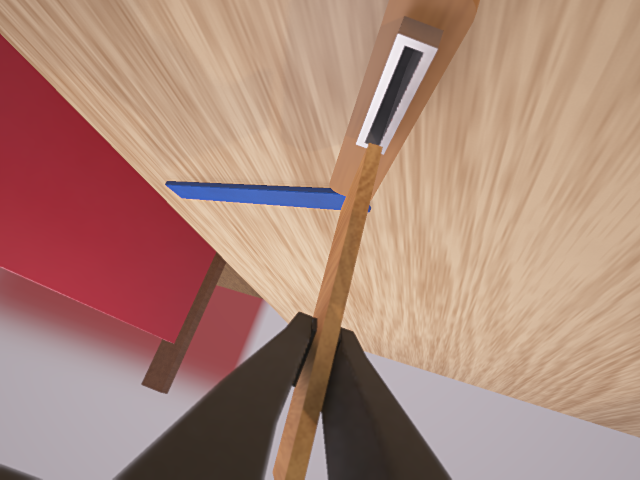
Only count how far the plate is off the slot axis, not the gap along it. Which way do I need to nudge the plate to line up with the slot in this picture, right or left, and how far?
Right, 1.0 mm

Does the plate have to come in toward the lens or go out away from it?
in

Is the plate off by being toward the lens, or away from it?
Away from the lens, 24.1 mm.

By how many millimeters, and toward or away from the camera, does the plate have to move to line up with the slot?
24.1 mm toward the camera.

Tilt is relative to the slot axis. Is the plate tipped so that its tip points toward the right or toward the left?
Its tip points toward the left.

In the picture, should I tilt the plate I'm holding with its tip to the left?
No
